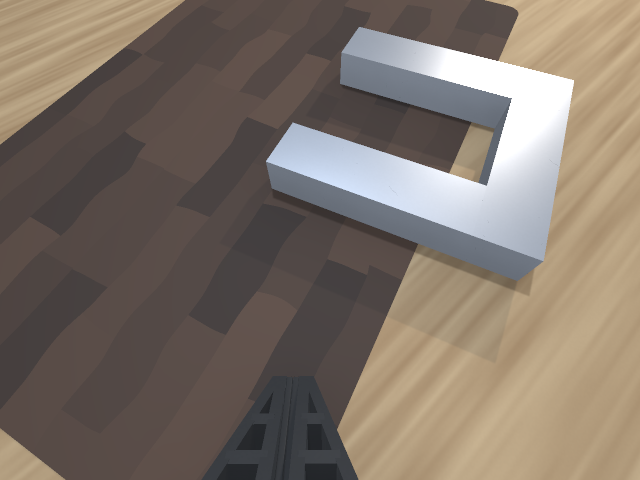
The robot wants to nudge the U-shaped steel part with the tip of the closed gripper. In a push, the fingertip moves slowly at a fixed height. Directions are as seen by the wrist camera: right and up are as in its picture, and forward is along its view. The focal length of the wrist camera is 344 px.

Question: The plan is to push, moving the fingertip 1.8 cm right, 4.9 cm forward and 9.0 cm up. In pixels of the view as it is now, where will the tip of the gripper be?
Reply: (339, 145)

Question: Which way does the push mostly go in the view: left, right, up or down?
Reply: up

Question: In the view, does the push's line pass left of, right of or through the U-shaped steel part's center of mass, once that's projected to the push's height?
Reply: Left of it

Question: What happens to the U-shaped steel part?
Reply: It slides, and turns clockwise by about 20° (seen from above).

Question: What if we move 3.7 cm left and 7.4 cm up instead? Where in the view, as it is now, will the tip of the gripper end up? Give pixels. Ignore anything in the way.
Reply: (179, 156)
